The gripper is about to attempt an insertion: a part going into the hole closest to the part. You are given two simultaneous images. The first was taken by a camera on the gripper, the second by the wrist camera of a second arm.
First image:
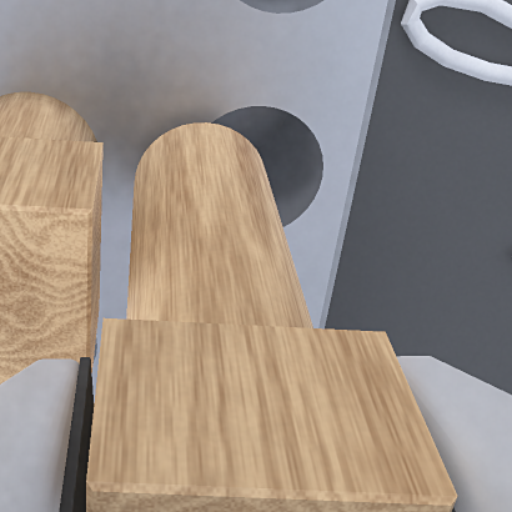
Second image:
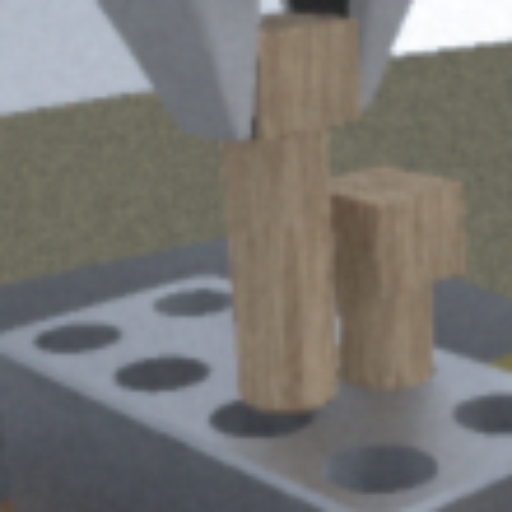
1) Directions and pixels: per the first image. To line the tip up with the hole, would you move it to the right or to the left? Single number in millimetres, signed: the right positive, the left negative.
9.7
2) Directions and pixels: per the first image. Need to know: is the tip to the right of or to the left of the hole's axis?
left
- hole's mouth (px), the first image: (254,173)
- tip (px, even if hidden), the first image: (199,182)
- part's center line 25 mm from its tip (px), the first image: (207,249)
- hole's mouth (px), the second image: (261,416)
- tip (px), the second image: (288,398)
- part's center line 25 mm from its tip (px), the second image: (283,296)
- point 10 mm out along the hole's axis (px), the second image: (259,376)
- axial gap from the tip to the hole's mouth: 1.1 mm
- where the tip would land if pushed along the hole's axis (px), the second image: (288,402)
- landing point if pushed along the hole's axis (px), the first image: (199,179)
